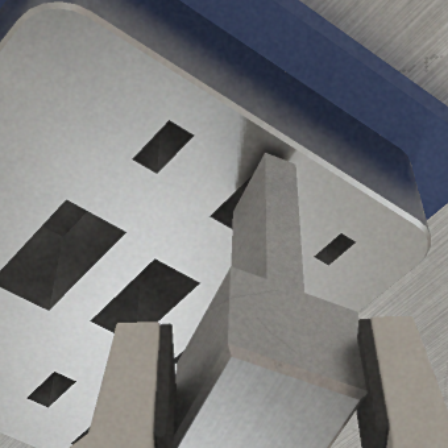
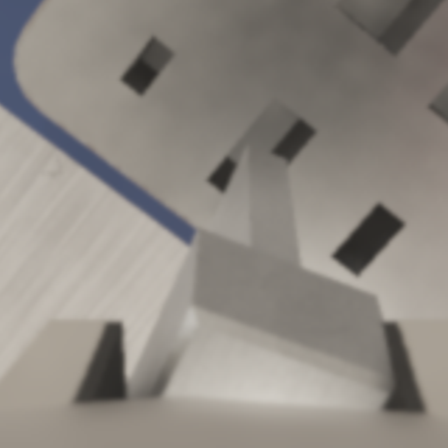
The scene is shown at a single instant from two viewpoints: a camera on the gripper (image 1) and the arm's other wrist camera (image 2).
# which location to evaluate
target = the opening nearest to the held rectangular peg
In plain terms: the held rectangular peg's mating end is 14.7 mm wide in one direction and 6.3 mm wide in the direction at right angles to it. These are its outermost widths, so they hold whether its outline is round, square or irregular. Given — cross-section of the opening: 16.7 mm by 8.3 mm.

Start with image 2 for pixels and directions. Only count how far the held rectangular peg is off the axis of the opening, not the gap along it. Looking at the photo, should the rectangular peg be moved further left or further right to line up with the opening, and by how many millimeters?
Further right, 1.6 mm

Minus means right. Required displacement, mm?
-1.6 mm

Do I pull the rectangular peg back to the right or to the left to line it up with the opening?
right

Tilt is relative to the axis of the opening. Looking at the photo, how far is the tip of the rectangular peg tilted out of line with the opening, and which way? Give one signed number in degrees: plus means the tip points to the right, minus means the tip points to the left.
-3°

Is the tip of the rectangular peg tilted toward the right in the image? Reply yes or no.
no

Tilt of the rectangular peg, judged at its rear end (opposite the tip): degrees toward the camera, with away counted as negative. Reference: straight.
-7°

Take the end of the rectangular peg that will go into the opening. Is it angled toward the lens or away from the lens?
Toward the lens

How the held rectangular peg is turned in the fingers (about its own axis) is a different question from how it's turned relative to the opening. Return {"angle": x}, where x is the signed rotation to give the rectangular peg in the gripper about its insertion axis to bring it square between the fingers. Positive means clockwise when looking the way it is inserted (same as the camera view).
{"angle": -24}

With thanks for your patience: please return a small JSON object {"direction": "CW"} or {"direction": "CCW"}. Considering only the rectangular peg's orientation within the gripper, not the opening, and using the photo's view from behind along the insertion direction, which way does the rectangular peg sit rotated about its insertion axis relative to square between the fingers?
{"direction": "CW"}

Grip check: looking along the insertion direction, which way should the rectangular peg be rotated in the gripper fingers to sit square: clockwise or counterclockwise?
Counterclockwise

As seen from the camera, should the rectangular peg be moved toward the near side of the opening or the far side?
near

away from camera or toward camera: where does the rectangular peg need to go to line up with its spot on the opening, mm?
toward camera, 5.3 mm

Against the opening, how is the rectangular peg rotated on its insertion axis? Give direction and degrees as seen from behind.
Anticlockwise 15°

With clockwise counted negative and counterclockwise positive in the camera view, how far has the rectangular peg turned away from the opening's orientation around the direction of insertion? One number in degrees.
+15°
